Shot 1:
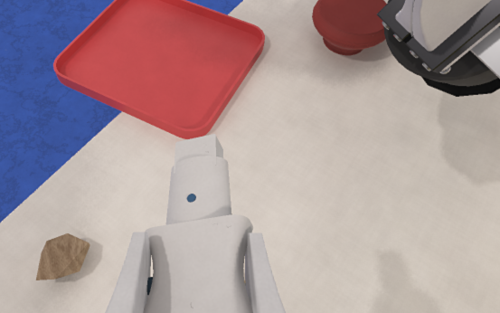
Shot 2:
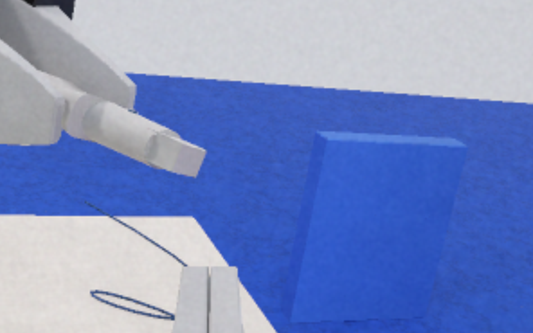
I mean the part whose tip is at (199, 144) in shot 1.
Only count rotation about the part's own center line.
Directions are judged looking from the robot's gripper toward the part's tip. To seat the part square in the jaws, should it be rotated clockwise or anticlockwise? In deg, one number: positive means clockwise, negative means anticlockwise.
19
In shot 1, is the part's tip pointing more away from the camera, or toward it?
away
